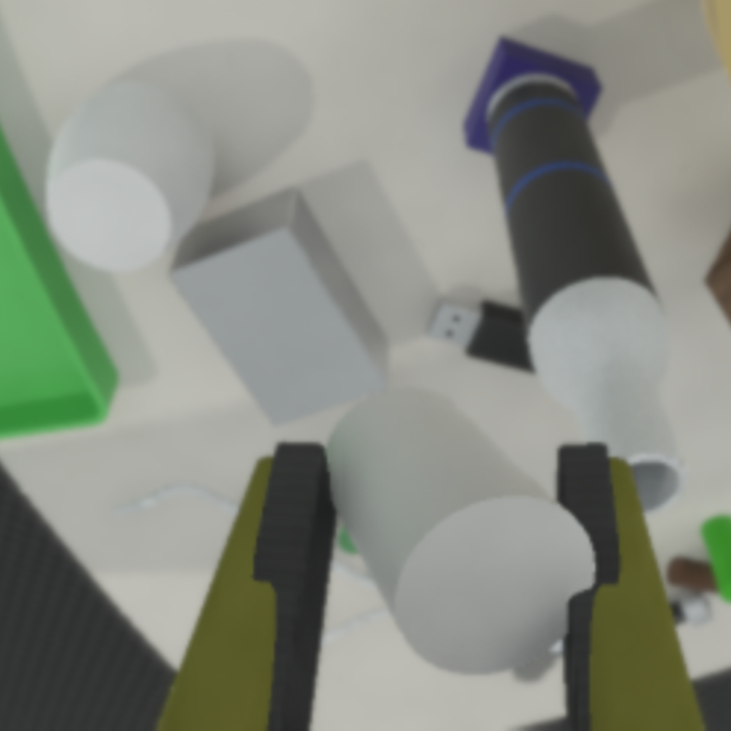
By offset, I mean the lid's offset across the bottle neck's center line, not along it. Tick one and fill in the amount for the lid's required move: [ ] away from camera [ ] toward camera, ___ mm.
Away from camera, 30.7 mm
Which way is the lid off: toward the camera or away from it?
Toward the camera, 30.7 mm.
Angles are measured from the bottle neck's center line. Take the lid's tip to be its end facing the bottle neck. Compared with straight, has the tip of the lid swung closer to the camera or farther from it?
farther
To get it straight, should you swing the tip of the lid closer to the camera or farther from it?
closer
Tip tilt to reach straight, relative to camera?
17° toward the camera.
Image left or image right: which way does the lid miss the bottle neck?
Image left
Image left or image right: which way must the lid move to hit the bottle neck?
Image right
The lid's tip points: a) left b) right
a
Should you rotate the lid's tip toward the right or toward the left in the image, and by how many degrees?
Toward the right, 18°
